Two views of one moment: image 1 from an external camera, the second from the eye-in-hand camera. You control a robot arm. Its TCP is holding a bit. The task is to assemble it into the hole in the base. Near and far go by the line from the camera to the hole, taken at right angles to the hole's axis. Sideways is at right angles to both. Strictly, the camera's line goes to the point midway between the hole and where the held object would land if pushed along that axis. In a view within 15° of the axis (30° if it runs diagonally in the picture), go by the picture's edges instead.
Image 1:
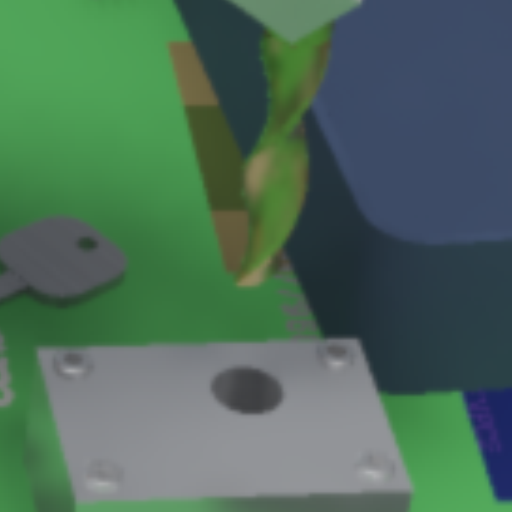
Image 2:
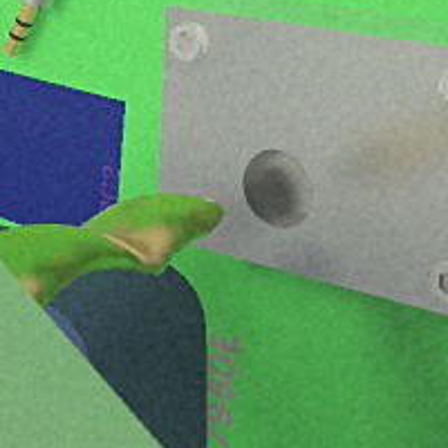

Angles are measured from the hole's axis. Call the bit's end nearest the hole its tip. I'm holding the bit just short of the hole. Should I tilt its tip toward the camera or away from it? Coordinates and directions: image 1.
Toward the camera.

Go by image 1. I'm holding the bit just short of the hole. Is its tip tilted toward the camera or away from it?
Away from the camera.

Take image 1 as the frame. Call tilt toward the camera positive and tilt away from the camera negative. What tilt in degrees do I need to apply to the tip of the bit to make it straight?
+2°

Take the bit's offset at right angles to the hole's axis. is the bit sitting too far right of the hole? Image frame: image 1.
no

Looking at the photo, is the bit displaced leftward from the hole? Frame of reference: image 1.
Yes
